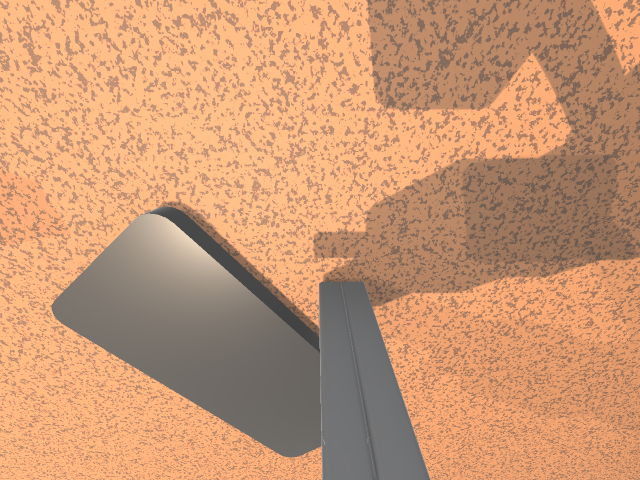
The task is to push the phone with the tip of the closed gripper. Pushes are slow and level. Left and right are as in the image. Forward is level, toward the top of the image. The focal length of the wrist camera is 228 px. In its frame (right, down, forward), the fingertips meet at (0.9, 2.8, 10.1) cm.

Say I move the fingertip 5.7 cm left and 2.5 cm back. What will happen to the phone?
It slides, and turns counterclockwise by about 25° (seen from above).
